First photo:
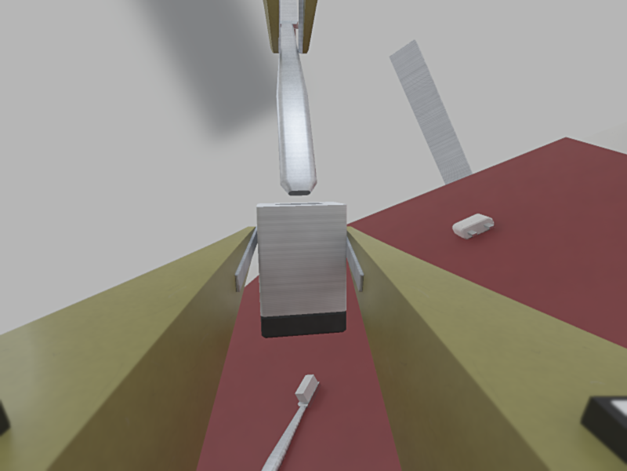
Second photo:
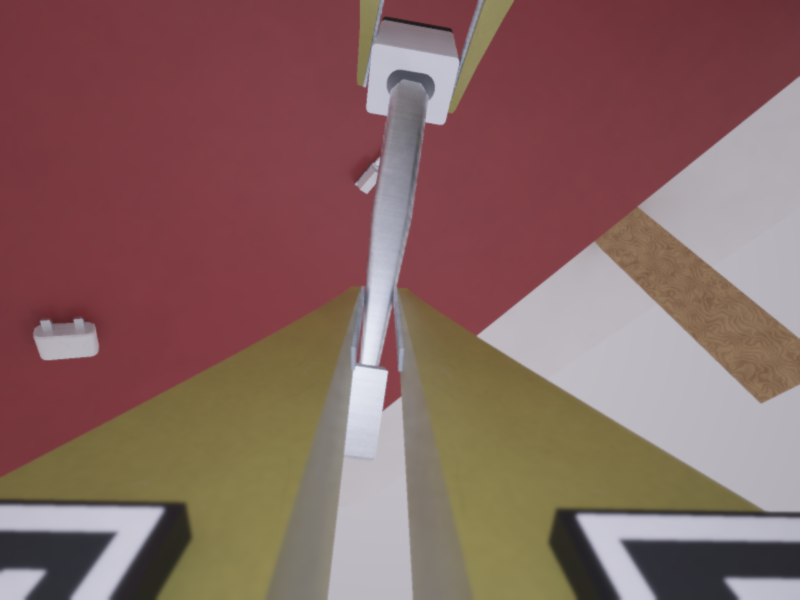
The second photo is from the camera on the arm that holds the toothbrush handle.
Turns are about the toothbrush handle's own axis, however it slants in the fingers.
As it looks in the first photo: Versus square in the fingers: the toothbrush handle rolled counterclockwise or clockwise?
Counterclockwise
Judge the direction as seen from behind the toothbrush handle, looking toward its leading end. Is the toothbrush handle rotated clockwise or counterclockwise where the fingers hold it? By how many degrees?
Clockwise, 6°
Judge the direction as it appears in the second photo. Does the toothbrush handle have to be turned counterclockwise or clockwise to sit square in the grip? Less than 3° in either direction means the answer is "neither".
Counterclockwise
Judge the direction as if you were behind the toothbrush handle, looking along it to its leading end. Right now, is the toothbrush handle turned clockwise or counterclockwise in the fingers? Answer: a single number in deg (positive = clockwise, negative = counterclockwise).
6
